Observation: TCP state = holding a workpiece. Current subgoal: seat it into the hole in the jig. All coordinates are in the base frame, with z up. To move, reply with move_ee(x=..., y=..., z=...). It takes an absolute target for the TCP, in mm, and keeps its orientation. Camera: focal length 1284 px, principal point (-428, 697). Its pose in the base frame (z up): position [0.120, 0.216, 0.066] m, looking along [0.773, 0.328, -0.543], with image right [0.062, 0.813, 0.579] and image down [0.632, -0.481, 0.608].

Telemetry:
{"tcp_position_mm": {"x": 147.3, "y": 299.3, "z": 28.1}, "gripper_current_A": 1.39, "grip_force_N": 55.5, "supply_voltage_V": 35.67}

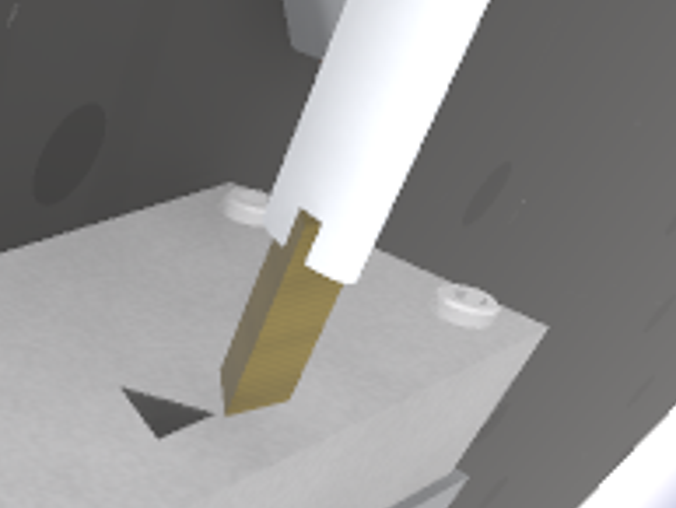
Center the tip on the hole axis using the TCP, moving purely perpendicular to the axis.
move_ee(x=146.6, y=295.4, z=24.7)
